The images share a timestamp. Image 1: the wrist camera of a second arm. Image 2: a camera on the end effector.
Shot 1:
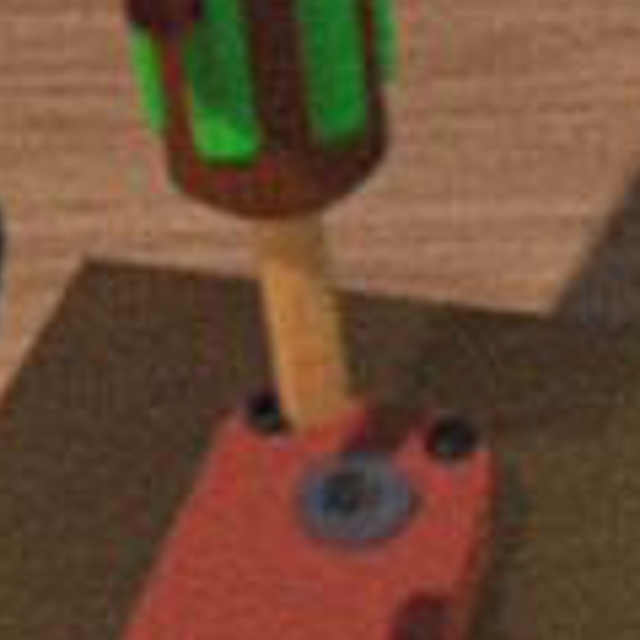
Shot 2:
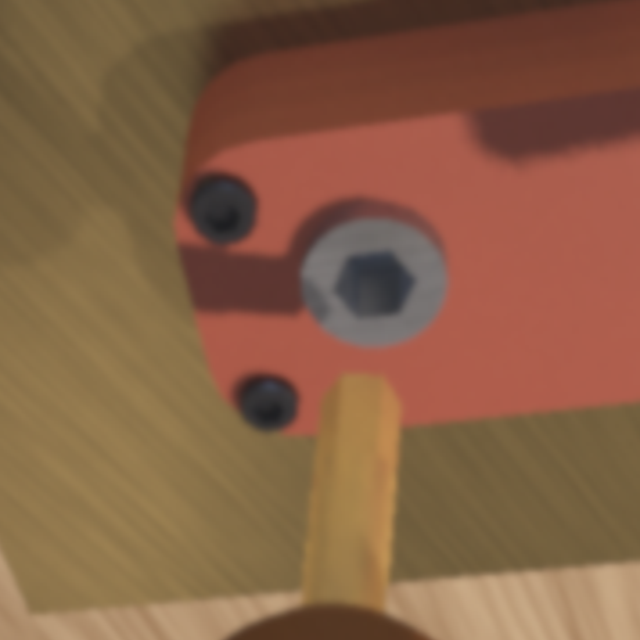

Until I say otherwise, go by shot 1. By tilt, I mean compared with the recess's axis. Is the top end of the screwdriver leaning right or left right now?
Left
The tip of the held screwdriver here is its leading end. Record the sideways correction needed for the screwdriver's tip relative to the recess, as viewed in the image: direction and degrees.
Left, 3.2°
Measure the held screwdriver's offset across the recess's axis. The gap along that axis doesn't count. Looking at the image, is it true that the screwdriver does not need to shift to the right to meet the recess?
No
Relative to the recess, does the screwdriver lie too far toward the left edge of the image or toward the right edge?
It lies too far toward the left edge.
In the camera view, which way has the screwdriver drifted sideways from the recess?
To the left
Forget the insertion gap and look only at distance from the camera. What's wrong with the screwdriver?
Too far from the camera.
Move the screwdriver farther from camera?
No
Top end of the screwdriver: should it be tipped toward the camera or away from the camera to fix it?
toward
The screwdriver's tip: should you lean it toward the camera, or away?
away
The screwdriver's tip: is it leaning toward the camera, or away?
toward
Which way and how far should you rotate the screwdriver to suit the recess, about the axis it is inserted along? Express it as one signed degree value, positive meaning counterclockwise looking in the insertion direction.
+11.5°
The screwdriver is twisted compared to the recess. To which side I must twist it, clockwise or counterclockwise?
Counterclockwise
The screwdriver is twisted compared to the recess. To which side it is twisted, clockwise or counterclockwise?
Clockwise
